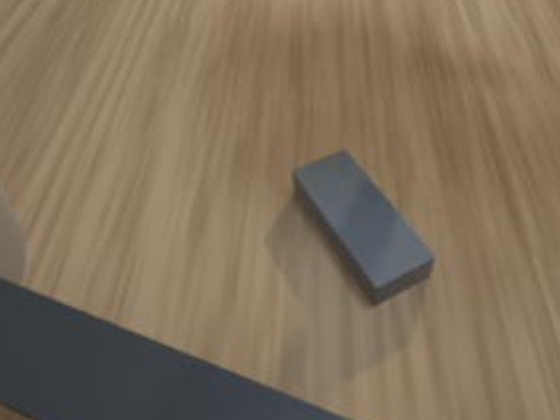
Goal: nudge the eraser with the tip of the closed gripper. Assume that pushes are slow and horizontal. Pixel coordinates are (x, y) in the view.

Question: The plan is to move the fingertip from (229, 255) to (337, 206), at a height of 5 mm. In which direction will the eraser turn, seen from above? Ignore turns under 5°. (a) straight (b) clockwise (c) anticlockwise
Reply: b
